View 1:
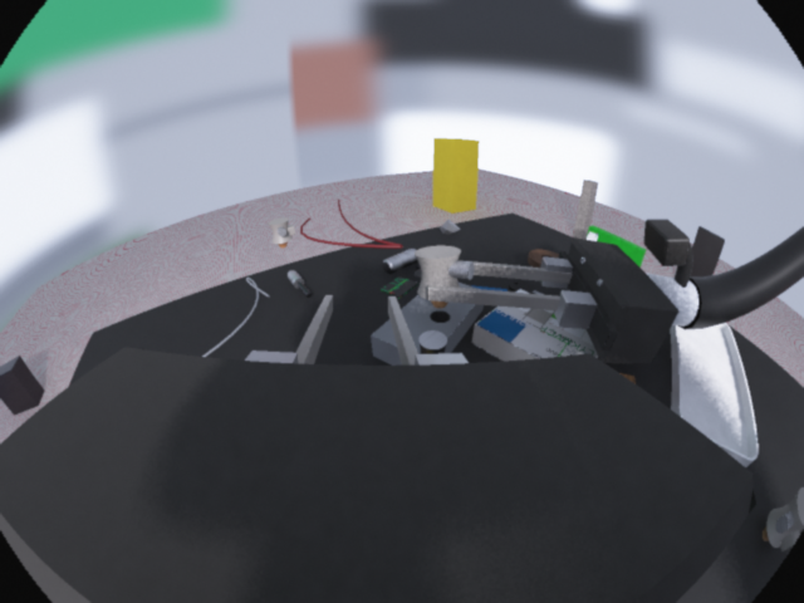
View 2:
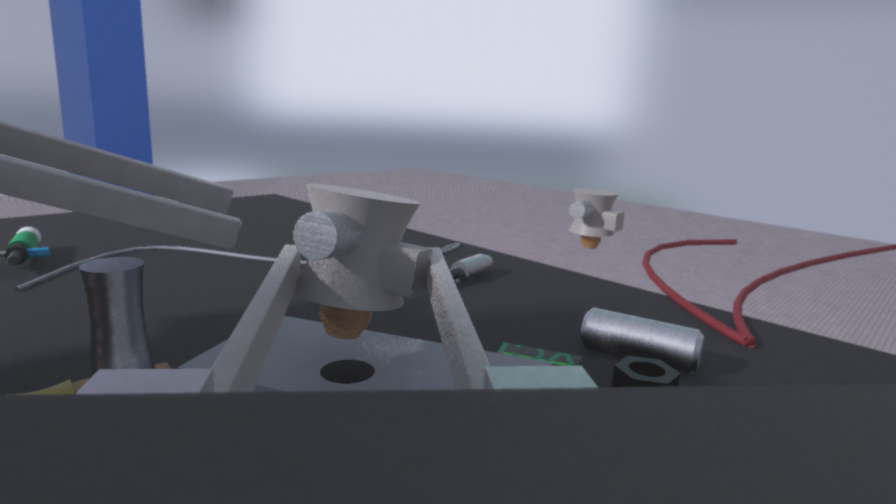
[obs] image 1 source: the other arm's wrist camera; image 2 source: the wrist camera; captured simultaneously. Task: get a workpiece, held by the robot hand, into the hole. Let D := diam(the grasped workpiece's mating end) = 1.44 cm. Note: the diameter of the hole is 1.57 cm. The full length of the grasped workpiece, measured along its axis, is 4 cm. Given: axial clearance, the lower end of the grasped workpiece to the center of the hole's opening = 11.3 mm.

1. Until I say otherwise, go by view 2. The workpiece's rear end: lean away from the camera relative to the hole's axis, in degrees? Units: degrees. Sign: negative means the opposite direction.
5.3
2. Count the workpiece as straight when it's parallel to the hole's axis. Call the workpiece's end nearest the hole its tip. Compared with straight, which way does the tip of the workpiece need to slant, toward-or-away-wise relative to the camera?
Away from the camera
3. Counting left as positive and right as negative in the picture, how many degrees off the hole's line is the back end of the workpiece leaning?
-8.1°
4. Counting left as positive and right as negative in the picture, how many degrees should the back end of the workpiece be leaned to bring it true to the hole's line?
8.1°
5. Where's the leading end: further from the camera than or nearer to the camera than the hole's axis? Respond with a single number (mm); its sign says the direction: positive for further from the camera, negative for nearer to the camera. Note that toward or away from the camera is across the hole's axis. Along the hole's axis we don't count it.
0.7
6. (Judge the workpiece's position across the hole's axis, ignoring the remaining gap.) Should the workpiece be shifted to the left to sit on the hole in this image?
No
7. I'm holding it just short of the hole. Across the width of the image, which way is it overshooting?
To the left.
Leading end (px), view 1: (440, 305)
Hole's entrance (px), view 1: (440, 316)
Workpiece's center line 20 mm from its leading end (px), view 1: (439, 279)
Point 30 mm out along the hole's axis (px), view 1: (442, 282)
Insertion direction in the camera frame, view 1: [0.02, 0.83, 0.55]
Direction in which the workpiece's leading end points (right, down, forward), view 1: [0.09, 0.91, 0.42]
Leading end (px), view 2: (342, 333)
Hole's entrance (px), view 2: (347, 371)
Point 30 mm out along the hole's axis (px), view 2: (348, 271)
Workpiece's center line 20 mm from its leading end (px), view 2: (353, 265)
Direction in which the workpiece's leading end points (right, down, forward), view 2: [-0.17, 0.98, 0.14]
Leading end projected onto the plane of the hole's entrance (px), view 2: (342, 370)
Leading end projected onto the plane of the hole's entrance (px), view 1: (439, 317)
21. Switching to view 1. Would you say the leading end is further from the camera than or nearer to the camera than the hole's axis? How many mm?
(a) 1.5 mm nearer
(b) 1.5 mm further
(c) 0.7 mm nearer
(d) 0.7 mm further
a
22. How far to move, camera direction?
1.5 mm away from the camera.
